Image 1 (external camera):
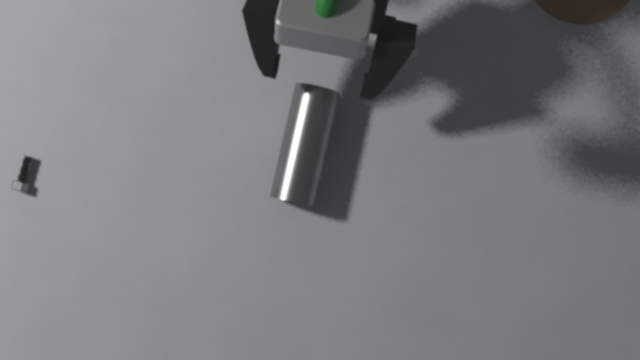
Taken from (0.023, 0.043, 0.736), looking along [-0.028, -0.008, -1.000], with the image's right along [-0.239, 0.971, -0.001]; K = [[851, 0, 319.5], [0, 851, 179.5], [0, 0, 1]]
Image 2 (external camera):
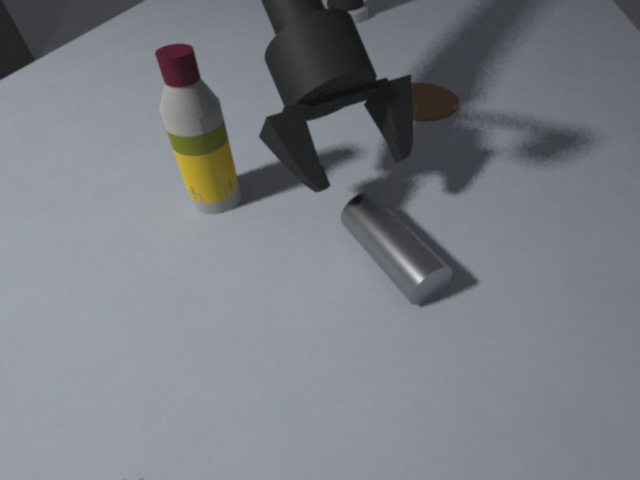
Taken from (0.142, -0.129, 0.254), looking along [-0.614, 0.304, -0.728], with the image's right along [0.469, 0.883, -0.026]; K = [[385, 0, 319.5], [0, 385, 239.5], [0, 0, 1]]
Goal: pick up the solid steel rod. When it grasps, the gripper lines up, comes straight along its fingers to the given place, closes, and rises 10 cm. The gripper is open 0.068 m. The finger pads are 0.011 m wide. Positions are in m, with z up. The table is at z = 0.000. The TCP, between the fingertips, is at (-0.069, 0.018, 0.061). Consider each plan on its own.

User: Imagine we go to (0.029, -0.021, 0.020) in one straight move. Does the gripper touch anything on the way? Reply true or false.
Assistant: true

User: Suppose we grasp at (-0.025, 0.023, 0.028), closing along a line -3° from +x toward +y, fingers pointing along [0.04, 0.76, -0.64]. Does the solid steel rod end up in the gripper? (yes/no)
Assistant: no

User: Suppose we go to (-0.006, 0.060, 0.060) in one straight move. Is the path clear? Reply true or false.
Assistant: true

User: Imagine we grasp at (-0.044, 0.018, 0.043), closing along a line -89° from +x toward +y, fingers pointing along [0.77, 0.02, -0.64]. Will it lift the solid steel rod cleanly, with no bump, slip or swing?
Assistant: No.

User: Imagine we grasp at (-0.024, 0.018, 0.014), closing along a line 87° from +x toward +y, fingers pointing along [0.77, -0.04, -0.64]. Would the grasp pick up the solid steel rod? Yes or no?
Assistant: Yes

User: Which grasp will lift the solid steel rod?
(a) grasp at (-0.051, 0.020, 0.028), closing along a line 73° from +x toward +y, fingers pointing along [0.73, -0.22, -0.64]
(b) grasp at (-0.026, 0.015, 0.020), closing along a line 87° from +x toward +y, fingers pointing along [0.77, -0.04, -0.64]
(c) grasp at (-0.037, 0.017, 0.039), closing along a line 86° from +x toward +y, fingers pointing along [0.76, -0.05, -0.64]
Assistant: (b)

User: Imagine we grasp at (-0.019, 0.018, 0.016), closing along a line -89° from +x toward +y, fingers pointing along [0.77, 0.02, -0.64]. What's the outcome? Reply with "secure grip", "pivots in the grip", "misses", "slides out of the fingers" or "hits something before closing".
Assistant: secure grip

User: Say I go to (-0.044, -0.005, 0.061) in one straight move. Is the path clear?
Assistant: Yes.

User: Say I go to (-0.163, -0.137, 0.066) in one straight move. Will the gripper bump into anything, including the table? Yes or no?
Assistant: Yes

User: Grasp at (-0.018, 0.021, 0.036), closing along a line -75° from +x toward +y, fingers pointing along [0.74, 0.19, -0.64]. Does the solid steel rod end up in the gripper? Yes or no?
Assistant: No
